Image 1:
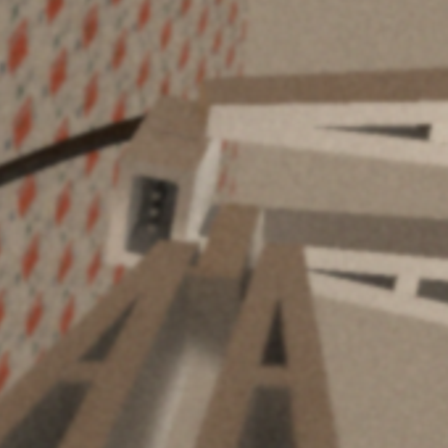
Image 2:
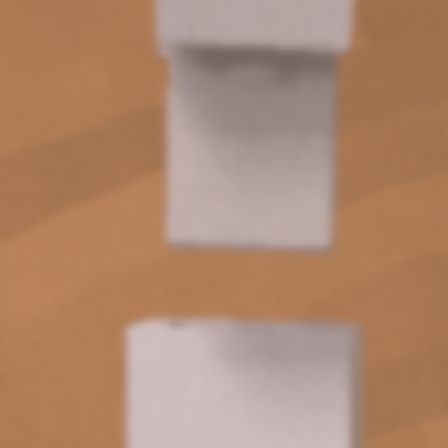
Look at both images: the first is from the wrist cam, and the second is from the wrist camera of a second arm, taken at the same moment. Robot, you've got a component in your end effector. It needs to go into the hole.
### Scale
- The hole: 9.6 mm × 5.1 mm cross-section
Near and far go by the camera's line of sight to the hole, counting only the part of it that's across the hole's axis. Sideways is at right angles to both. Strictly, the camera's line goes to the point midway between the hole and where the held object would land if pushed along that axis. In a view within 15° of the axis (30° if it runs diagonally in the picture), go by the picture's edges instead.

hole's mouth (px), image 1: [150, 217]
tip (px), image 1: [241, 241]
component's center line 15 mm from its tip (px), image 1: [220, 301]
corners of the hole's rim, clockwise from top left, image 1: [133, 173], [179, 182], [167, 260], [121, 251]
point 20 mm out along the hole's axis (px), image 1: [108, 298]
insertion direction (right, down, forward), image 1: [-0.03, -0.37, 0.93]
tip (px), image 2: [250, 249]
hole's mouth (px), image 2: [249, 325]
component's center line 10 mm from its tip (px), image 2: [255, 66]
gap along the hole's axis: 4.7 mm
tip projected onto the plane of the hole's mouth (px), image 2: [250, 335]
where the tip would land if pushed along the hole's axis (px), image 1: [247, 223]
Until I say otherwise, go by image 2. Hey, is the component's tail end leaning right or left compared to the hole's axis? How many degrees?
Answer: 1 degree right
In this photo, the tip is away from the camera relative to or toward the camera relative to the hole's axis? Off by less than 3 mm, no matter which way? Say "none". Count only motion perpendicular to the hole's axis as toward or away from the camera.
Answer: toward
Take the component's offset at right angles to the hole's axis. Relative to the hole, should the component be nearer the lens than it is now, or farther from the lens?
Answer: Farther
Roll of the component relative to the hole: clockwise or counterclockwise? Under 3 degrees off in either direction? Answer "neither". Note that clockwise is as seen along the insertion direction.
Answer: counterclockwise
